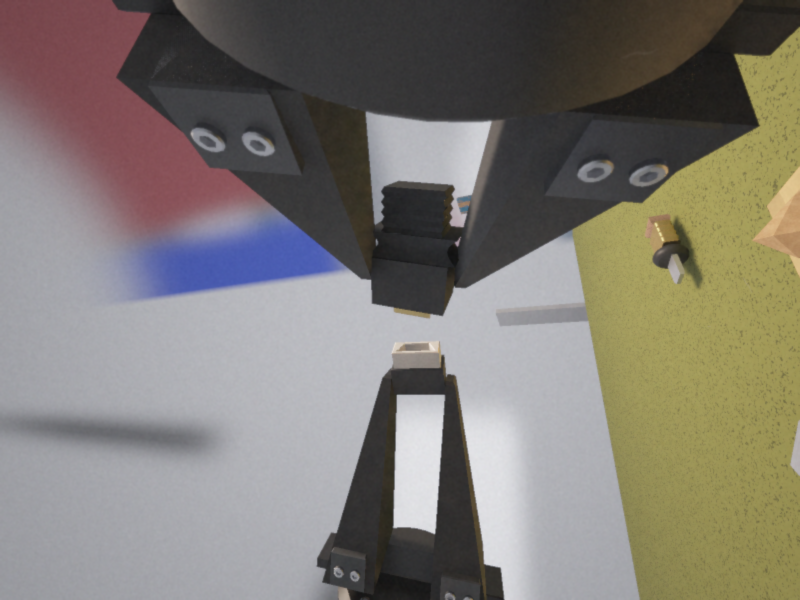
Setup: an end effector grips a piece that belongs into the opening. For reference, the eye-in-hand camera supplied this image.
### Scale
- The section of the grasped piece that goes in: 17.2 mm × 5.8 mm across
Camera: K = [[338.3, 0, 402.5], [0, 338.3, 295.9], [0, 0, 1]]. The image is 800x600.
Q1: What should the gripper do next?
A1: Swing the piece's back end 9 deg left and 4 deg away from the camera, pivoting on its leading end. Roll it 9 deg counterclockwise, as seen from its back end. Move the piece 1 mm left and 4 mm away from the camera. Then guide it straight in.

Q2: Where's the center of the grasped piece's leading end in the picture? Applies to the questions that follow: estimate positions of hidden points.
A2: (413, 312)

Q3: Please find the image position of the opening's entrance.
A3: (416, 346)

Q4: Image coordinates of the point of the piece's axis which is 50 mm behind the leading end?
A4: (418, 200)

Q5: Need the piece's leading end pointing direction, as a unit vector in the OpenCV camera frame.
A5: [-0.03, 0.90, 0.44]

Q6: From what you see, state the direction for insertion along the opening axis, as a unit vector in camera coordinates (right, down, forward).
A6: [0.13, 0.92, 0.38]

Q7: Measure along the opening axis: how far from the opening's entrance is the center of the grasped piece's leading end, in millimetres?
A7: 20 mm

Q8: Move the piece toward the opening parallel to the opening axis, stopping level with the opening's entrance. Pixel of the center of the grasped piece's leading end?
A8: (418, 350)
